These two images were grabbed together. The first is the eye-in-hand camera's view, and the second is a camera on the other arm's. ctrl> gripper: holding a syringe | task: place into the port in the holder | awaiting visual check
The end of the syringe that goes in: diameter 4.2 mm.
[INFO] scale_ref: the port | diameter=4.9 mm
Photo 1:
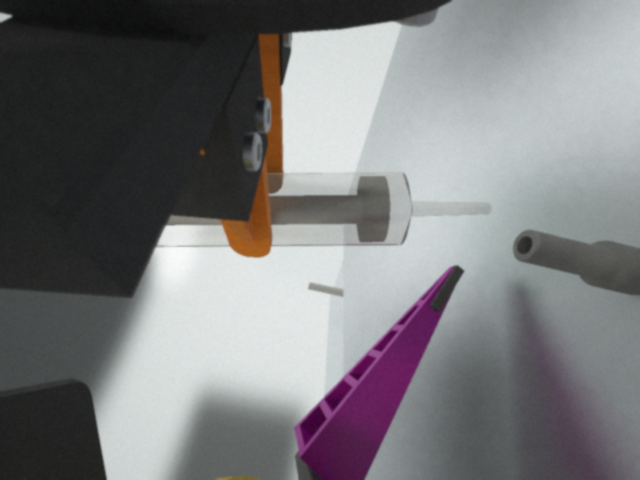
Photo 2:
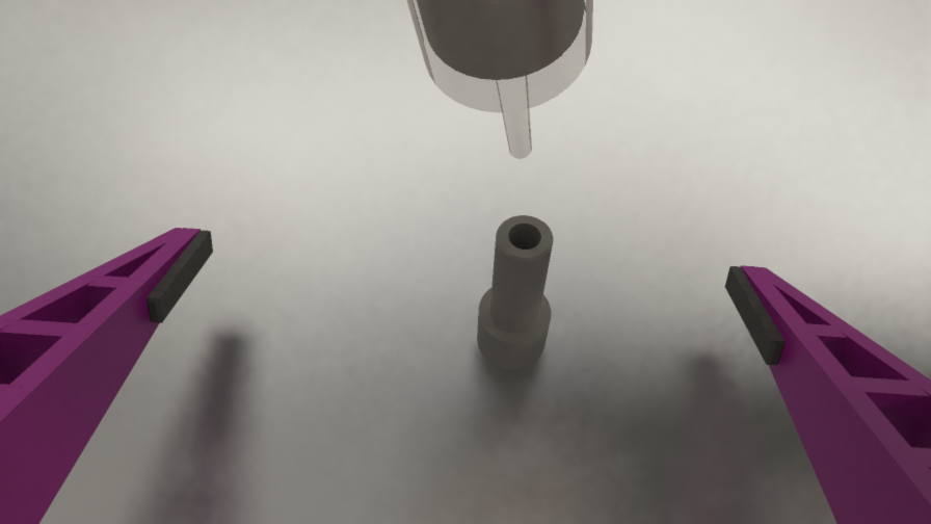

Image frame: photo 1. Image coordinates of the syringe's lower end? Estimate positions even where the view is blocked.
(487, 208)
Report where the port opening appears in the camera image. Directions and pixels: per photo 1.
(524, 245)
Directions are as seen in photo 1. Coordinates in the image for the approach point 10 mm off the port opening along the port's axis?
(488, 236)
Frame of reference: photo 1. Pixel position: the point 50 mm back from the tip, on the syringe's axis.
(304, 210)
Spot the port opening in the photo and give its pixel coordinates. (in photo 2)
(524, 236)
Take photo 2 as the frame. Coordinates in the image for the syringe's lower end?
(520, 149)
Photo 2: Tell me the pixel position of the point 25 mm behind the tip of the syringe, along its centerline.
(505, 35)
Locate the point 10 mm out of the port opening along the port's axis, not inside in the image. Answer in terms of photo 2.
(530, 193)
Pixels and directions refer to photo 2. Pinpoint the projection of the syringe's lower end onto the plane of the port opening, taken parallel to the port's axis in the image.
(516, 190)
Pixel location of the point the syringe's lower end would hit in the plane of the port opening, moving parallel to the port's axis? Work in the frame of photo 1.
(519, 216)
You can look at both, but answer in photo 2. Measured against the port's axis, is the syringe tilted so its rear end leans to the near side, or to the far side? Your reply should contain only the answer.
Near side
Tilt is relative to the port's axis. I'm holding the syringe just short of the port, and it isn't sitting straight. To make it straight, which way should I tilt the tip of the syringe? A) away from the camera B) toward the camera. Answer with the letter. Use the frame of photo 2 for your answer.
B
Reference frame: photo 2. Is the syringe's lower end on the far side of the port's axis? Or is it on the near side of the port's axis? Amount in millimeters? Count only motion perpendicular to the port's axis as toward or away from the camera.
Far side, 8.7 mm
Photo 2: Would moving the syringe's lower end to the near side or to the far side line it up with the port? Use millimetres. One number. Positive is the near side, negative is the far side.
8.7
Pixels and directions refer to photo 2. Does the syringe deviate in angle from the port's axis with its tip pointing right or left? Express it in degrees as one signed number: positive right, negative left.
7
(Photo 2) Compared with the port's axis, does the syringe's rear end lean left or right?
Left
